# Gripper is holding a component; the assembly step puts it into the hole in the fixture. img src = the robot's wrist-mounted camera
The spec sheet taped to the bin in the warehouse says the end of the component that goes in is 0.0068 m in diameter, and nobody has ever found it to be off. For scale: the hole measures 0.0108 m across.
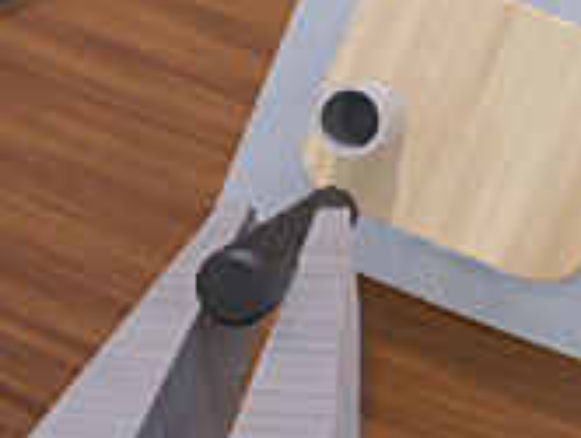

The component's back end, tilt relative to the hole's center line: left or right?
Right

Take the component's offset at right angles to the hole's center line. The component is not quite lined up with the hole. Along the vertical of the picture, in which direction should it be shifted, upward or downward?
Upward

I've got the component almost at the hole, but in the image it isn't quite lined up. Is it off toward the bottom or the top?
bottom
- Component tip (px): (349, 198)
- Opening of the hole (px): (349, 120)
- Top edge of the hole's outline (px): (350, 89)
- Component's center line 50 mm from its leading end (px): (302, 235)
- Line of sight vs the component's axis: 10°

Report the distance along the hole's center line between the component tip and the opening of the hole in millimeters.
Hard to tell when looking along the axis: roughly 0 to 6 mm. A side view would settle it.
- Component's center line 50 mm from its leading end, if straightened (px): (291, 234)
